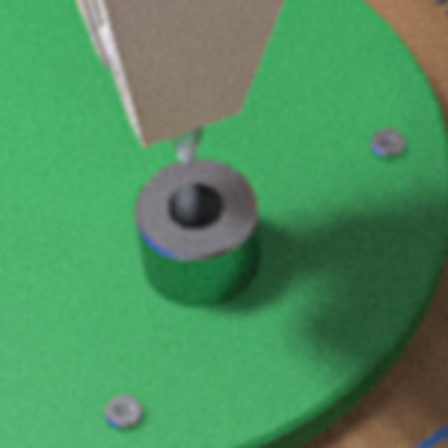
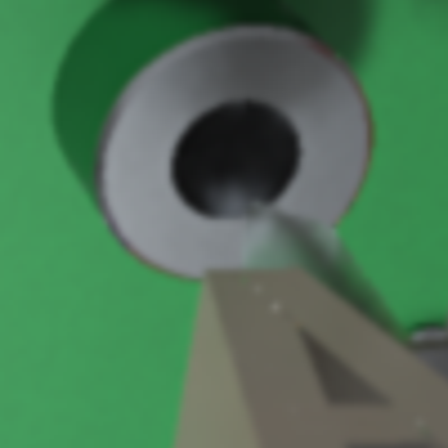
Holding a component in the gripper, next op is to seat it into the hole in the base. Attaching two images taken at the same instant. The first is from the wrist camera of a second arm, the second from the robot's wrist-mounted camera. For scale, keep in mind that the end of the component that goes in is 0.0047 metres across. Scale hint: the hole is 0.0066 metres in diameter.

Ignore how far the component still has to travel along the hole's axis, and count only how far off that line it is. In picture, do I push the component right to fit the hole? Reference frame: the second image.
Yes

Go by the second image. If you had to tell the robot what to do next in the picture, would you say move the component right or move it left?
I'd say move it right.

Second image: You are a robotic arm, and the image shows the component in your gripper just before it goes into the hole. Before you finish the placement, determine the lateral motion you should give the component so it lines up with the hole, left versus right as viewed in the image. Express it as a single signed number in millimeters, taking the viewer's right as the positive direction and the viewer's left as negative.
+0.9 mm
